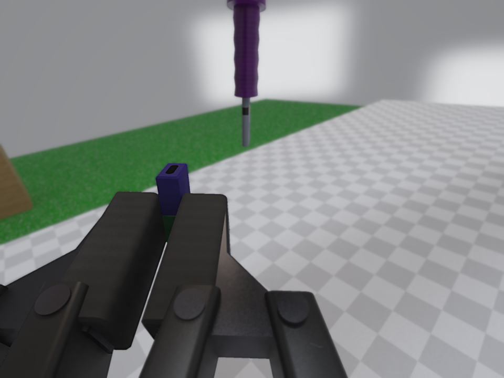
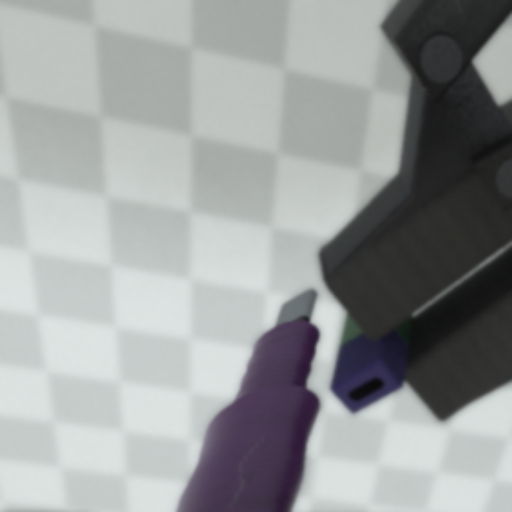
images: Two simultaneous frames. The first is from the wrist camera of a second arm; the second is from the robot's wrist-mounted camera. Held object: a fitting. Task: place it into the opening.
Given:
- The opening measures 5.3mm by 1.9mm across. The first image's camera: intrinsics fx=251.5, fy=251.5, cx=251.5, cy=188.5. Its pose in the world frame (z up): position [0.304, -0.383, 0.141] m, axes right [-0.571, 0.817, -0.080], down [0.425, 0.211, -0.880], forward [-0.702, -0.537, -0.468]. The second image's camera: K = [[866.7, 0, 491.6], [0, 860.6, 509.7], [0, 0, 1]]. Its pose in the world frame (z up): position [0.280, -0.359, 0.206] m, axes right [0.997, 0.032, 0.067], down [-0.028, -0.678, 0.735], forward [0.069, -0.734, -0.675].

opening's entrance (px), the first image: x=172, y=169
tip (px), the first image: x=245, y=143
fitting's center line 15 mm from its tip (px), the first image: x=246, y=55
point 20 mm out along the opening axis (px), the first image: x=158, y=73
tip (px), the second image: x=299, y=299
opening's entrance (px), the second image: x=366, y=389
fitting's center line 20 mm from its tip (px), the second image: x=264, y=412
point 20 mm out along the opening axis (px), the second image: x=347, y=494
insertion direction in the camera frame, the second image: [-0.01, -0.68, 0.73]
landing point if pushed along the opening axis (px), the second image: x=311, y=262
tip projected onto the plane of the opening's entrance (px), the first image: x=245, y=181
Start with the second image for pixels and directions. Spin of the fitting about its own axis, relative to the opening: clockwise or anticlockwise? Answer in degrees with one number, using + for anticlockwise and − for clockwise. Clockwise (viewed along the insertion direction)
-3
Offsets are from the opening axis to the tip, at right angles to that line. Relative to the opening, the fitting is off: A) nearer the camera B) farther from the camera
A
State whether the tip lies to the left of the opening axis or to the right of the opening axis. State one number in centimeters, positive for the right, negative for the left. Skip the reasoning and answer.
-0.96
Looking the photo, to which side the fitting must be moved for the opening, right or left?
Right
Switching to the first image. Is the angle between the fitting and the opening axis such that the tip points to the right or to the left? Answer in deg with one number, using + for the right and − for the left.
0
